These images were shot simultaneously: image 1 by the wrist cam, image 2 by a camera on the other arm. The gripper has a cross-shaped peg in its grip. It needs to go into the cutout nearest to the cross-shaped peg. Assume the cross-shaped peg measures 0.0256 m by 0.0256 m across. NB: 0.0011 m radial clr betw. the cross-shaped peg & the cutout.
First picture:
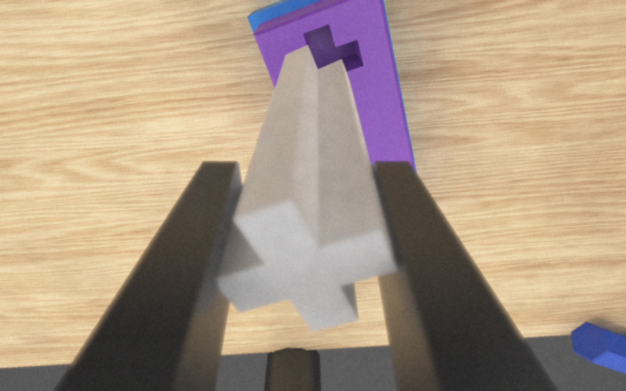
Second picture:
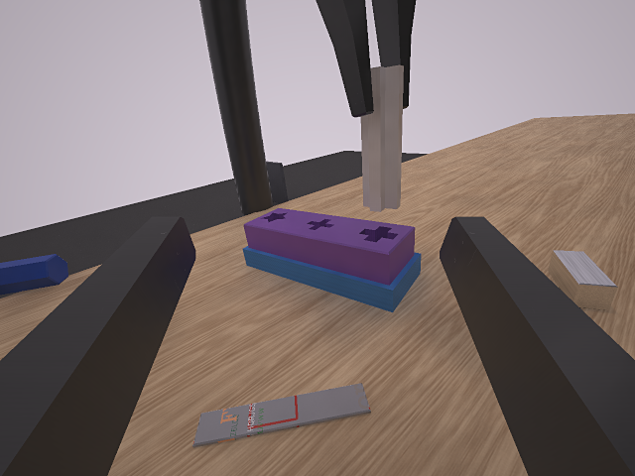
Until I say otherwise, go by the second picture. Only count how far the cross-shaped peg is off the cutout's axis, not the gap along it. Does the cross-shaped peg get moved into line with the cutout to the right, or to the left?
left

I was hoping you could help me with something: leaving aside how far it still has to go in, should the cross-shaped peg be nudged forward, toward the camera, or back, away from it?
forward
